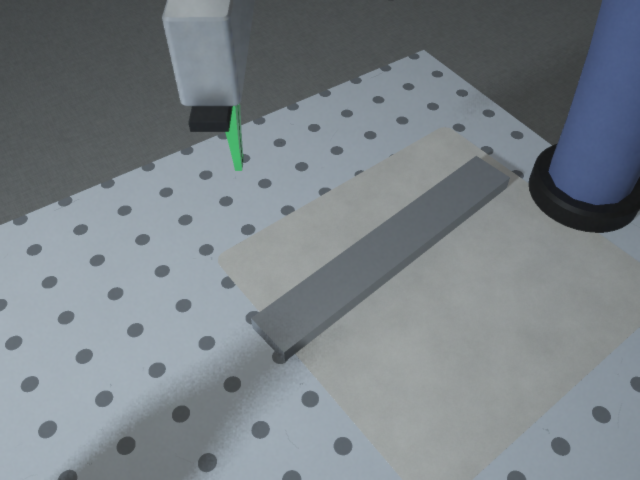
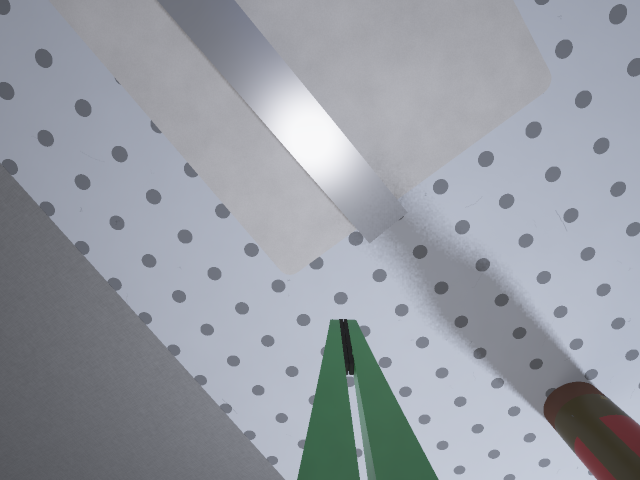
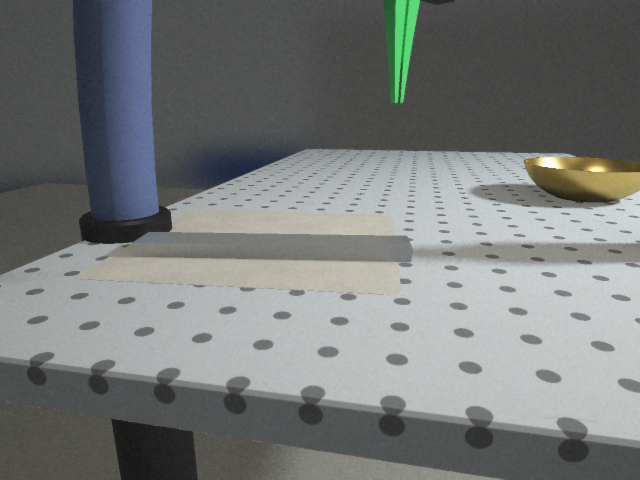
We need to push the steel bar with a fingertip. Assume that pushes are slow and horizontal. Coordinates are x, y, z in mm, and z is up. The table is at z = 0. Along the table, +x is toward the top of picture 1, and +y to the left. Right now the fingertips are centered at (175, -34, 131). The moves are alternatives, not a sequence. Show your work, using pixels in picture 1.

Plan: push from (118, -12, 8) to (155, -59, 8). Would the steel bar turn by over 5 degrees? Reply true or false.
Center of mass: (391, 246)
Path: (218, 358) to (290, 311)
The line of the push goes through the center of mass.
That leaves almost no lever to turn it.
Answer: false

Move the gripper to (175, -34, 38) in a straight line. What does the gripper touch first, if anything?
Path of the gripper's tip: (239, 166) to (253, 263)
Height above the table: 131 mm to 38 mm
Nothing is in the way.
Answer: Nothing
